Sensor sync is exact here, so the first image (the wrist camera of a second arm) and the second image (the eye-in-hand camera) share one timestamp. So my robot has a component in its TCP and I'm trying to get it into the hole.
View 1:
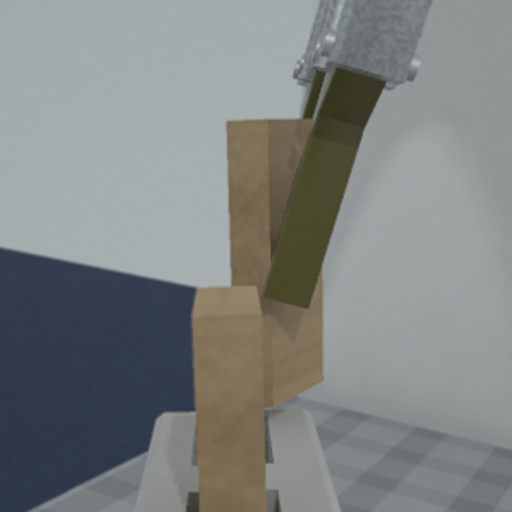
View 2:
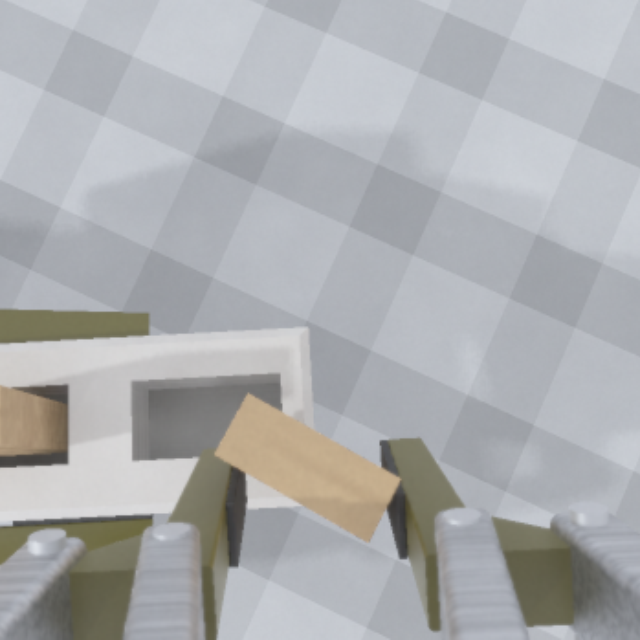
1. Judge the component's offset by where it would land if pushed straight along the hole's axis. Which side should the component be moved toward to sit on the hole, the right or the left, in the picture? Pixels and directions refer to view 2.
left
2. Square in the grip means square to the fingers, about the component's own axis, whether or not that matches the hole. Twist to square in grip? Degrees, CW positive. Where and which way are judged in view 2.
-32°
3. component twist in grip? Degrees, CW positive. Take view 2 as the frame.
+32°
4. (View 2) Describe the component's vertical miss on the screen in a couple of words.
Too far down
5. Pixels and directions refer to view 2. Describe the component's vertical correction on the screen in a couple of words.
Move it up
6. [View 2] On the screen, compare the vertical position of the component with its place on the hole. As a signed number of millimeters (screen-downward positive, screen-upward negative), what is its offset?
+10 mm
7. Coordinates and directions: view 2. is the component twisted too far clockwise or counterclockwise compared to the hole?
clockwise
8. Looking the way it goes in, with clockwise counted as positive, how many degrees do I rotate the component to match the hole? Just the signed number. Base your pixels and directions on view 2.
-32
